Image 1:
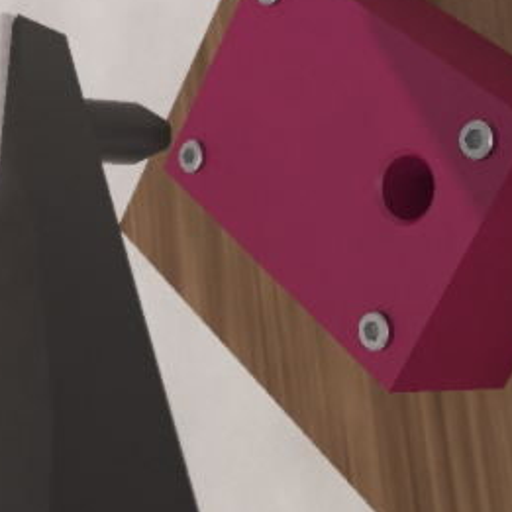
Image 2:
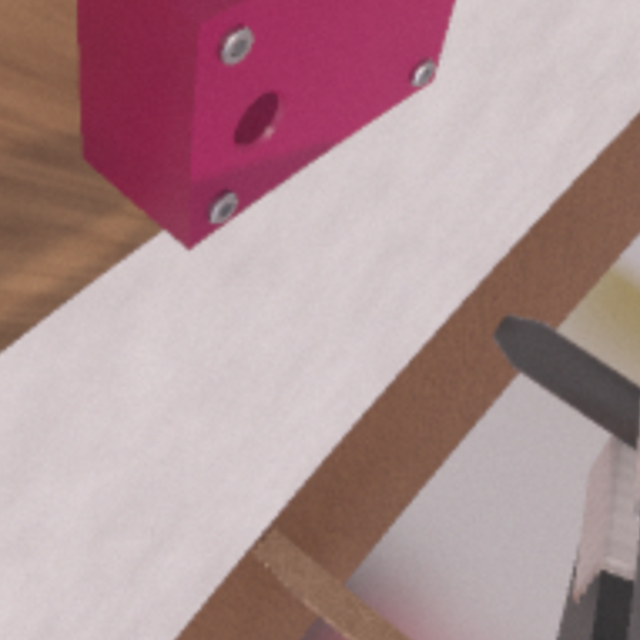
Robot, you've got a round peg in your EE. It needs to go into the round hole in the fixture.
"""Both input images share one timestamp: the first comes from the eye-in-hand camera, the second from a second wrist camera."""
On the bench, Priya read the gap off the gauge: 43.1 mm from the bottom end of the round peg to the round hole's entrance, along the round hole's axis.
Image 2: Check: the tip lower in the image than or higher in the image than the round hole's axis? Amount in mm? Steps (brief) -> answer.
Tip at (501, 326), round hole at (259, 121)
Gap along the axis ≈ 43.1 mm
Pushed straight in, it lands at (258, 139)
Its miss has a component of 15.5 px toward the bottom of the picture
Scale that way ≈ 7.52 px/mm
Offset = 15.5 / 7.52 = 2.1 mm
=> 2.1 mm lower
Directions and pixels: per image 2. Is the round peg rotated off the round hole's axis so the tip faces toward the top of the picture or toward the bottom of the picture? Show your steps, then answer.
Tip at (501, 326)
20 mm back along its center line: (634, 415)
If it were straight, that would be at (630, 422)
The difference has a component of 7.9 px toward the top of the picture
At about 8.19 px/mm, that's 7.9 / 8.19 = 1.0 mm
Its rear end leans asin(1.0 / 20) = 3° that way, so its tip points toward the bottom of the picture
=> Down
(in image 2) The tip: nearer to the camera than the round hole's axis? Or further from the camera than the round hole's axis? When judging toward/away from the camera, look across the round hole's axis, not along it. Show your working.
Image 2: tip at (501, 326), round hole at (259, 121)
Image 1: tip at (161, 135), round hole at (404, 187)
Let g be the gap along the axis, d the offset away from image 2's camera, and s the offset downward in image 2
s ≈ 2.1 mm
In image 2 it looks 39.0 mm out along the axis: 0.88 g + 0.48 d = 39.0
In image 1 it looks -3.0 mm across the axis (down is positive): -0.99 d - 0.16 s = -3.0
Solving: g = 42.9 mm, d = 2.7 mm
=> Further
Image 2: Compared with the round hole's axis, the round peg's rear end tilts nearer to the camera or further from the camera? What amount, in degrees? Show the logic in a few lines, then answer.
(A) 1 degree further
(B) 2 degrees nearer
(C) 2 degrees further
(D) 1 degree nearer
If it were straight, the round peg would be seen about 77° from end-on
It's seen about 75° from end-on
Its rear end leans 77 - 75 = 2° nearer to the camera, so its tip points further from the camera
=> B
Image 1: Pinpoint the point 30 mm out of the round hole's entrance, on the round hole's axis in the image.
(235, 170)
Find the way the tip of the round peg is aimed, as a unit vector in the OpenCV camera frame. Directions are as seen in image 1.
[0.82, 0.09, 0.56]
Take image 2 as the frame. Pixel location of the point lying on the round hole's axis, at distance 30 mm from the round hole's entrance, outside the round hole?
(426, 249)
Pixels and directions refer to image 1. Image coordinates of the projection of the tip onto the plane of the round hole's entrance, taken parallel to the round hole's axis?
(415, 164)
